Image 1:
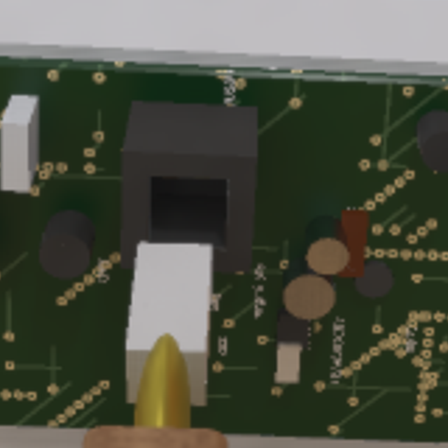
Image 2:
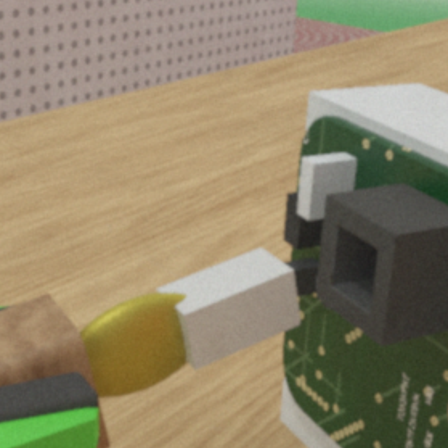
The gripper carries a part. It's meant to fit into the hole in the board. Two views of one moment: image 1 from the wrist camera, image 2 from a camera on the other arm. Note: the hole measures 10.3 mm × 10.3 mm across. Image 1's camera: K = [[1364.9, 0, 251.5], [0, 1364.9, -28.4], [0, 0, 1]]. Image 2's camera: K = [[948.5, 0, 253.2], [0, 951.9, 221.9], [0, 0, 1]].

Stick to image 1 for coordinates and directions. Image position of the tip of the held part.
[175, 268]
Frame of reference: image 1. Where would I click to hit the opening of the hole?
[187, 213]
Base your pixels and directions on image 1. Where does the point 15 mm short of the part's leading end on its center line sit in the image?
[167, 361]
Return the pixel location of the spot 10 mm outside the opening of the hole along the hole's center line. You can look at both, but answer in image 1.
[184, 253]
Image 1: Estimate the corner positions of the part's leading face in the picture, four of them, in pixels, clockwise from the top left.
[140, 242], [209, 244], [209, 294], [141, 292]
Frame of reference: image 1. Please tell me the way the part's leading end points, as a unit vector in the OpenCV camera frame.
[0.01, -0.54, 0.84]
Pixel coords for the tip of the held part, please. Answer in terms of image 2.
[281, 284]
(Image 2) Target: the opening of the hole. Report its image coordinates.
[353, 268]
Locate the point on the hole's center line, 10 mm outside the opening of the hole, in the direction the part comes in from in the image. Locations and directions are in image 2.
[297, 278]
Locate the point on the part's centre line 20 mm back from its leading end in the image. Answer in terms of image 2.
[159, 335]
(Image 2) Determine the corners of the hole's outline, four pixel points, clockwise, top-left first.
[337, 224], [377, 249], [369, 313], [330, 285]
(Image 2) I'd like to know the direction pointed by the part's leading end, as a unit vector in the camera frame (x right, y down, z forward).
[0.86, -0.33, 0.39]
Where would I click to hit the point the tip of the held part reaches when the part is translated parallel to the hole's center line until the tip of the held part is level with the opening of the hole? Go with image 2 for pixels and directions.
[348, 272]
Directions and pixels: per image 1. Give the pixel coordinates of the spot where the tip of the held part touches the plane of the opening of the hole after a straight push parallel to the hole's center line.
[180, 220]
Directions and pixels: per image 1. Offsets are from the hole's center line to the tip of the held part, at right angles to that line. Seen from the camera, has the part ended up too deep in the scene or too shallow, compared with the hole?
Too deep
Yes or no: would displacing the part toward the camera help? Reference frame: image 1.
Yes
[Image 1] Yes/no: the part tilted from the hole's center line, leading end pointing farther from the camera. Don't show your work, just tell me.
No
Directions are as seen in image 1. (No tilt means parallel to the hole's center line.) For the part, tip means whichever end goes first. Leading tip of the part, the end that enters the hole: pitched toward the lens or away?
Toward the lens
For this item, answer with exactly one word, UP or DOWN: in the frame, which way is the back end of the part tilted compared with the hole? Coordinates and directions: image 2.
DOWN
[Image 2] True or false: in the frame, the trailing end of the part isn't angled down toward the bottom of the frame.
False
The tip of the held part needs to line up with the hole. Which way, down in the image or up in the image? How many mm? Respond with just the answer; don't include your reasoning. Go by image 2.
0.5 mm up
